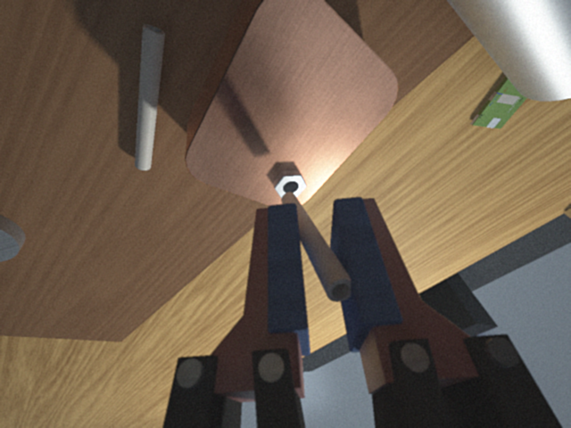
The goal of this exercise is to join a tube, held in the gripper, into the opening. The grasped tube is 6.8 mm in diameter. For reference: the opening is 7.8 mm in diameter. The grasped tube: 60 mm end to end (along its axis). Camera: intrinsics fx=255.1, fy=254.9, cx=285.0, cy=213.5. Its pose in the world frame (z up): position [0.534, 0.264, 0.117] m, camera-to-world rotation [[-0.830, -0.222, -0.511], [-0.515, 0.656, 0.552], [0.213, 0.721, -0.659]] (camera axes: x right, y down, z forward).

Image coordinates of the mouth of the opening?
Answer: (290, 187)

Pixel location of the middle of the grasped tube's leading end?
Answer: (288, 199)

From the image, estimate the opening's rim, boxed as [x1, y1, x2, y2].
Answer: [282, 180, 299, 193]

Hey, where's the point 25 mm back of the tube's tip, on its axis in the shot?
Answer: (303, 224)

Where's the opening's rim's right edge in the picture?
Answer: (298, 184)

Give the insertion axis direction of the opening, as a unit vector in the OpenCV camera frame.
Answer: [-0.21, -0.72, 0.66]

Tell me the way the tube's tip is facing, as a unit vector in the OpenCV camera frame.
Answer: [-0.19, -0.40, 0.89]

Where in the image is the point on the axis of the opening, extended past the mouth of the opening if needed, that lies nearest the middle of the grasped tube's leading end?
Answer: (294, 198)

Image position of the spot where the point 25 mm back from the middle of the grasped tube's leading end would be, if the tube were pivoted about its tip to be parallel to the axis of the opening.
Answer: (303, 245)

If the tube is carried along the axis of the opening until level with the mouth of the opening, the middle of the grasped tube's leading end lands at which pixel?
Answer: (285, 188)

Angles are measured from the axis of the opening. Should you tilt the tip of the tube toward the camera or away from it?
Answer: toward

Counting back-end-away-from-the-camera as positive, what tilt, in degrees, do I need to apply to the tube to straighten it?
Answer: 22 degrees

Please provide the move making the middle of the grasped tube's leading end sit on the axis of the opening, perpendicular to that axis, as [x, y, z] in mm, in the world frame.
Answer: [-2.1, -1.6, 0.0]

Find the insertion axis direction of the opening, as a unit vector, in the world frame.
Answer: [0.00, 0.00, -1.00]

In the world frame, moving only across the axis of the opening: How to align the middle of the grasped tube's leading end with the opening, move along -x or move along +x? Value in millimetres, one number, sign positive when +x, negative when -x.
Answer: -2.1

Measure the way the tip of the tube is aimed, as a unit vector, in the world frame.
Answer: [-0.21, 0.33, -0.92]

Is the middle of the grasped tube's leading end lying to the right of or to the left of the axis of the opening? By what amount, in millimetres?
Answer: left, 2.6 mm
